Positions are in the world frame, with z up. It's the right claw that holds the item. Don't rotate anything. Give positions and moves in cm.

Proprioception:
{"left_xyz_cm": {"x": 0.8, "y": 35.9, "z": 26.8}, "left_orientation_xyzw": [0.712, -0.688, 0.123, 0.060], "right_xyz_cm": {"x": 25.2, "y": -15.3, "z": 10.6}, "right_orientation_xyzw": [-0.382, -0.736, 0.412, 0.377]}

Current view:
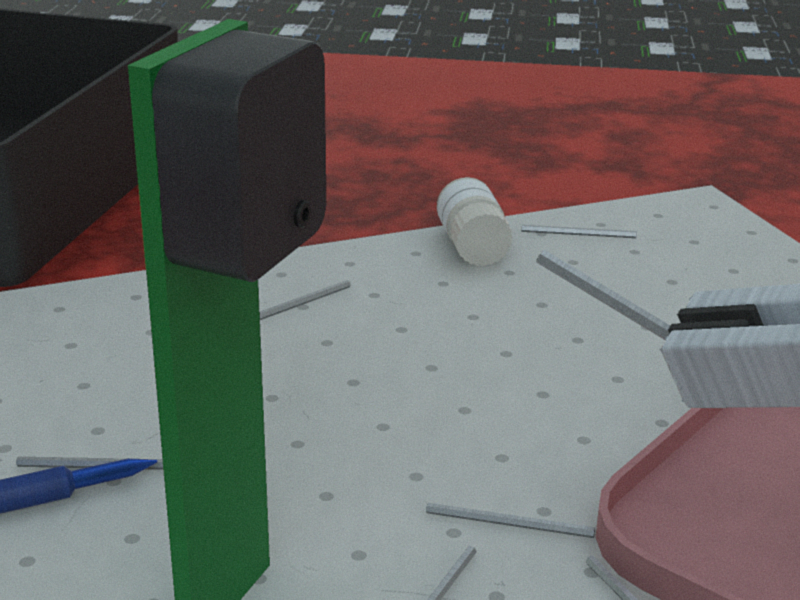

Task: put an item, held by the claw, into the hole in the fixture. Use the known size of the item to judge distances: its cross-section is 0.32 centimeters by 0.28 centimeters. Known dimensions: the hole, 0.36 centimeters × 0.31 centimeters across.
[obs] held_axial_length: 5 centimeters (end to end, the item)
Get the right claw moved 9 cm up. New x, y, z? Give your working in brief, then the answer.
Now at {"x": 25.2, "y": -15.3, "z": 10.6}
Move by {"x": 0.0, "y": 0.0, "z": 9.0}
x: 25.2 + 0.0 = 25.2
y: -15.3 + 0.0 = -15.3
z: 10.6 + 9.0 = 19.6
Answer: {"x": 25.2, "y": -15.3, "z": 19.6}
